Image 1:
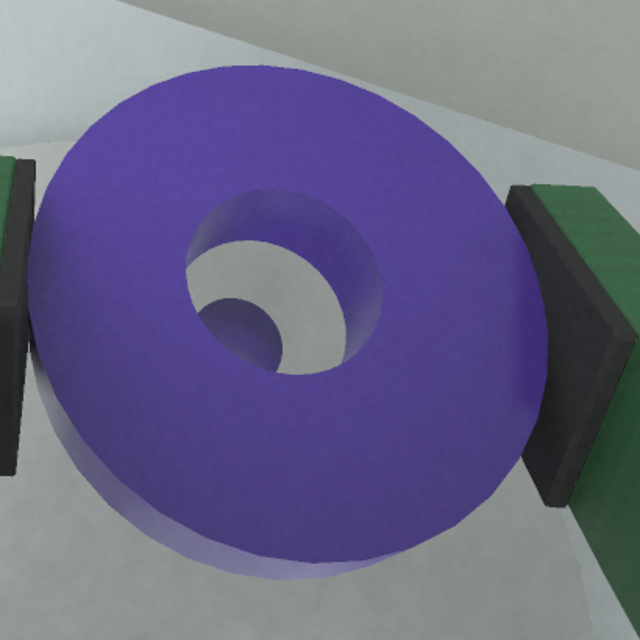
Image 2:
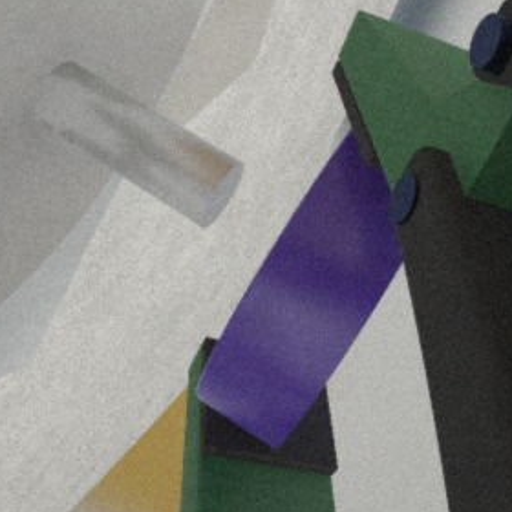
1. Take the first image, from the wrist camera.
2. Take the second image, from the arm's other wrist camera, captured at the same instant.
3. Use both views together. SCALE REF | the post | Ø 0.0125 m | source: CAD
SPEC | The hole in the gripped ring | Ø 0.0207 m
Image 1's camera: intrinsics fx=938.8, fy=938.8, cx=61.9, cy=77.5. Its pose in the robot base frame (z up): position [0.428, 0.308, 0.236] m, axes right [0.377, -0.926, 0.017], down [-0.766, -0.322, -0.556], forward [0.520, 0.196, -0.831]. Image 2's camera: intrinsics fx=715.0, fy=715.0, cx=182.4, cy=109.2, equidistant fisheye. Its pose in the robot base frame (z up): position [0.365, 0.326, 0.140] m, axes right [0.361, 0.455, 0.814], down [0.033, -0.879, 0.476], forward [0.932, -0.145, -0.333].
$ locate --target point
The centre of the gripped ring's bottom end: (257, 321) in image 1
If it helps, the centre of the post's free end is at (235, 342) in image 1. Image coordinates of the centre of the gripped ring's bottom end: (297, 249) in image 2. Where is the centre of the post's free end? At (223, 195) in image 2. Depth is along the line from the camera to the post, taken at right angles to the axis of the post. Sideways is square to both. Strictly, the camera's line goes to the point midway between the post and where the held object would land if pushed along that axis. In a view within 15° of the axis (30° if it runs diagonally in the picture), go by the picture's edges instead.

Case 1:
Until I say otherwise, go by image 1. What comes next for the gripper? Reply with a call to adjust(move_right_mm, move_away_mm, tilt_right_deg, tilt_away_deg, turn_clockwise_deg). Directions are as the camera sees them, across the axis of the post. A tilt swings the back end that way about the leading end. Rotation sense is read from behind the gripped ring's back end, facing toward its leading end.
adjust(-1.1, 2.0, 0, 0, 0)

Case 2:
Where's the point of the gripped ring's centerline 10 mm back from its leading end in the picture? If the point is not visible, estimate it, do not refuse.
(275, 290)

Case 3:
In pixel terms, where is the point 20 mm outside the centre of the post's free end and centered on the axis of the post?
(265, 287)

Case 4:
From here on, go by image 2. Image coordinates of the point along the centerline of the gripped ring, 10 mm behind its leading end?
(352, 283)

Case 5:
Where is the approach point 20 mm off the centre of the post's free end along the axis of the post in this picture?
(329, 260)

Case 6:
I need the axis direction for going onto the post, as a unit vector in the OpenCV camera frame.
[-0.81, -0.48, 0.33]

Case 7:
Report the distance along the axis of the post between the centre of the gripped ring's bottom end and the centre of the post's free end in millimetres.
15 mm

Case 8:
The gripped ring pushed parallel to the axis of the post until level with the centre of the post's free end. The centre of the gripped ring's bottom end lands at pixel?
(216, 200)

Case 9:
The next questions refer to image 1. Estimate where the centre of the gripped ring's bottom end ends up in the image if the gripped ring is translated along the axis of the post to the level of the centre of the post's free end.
(236, 360)
